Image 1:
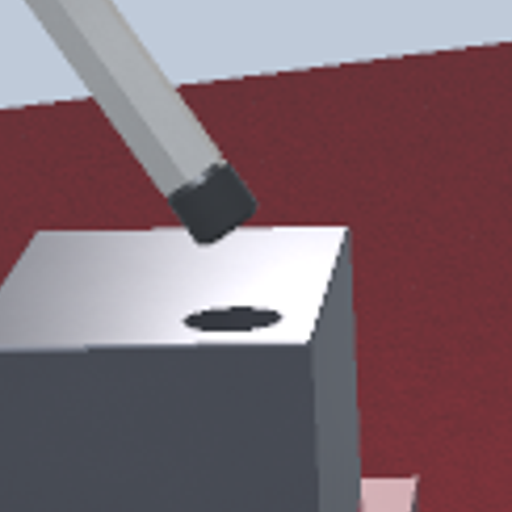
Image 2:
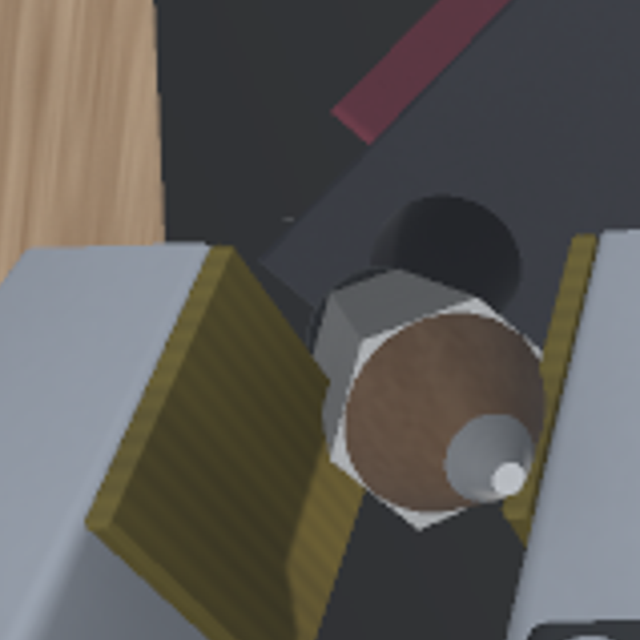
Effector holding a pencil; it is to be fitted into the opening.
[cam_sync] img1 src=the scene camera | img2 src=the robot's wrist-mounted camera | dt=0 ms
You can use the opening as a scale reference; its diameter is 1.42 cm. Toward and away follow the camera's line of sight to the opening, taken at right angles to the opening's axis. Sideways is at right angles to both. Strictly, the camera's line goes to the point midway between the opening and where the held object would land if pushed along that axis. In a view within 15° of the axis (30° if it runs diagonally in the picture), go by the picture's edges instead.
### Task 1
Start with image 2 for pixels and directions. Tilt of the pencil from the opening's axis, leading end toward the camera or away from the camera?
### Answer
Away

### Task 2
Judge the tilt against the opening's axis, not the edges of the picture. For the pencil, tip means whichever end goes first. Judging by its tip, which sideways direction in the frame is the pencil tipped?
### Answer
Left

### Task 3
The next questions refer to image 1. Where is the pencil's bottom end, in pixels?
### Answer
(231, 229)

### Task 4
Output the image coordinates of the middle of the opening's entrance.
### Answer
(233, 319)

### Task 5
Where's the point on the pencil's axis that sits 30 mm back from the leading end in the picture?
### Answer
(105, 52)

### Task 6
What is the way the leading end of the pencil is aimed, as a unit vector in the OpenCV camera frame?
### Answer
[0.55, 0.81, 0.22]

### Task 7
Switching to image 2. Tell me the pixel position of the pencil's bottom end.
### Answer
(374, 327)

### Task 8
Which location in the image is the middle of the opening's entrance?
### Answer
(446, 266)

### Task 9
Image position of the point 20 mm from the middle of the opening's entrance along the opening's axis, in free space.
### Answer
(357, 370)

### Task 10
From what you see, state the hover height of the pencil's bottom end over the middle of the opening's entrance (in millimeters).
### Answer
13.4 mm

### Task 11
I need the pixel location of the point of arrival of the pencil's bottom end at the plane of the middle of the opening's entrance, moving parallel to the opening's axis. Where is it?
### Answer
(432, 261)

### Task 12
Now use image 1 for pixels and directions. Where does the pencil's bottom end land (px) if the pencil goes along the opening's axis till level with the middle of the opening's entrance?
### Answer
(236, 321)

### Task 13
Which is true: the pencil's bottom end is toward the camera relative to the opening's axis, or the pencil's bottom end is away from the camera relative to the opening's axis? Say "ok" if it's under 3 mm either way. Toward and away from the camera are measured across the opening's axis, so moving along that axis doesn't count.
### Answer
ok

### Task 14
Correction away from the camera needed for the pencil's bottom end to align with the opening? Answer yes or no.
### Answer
Yes
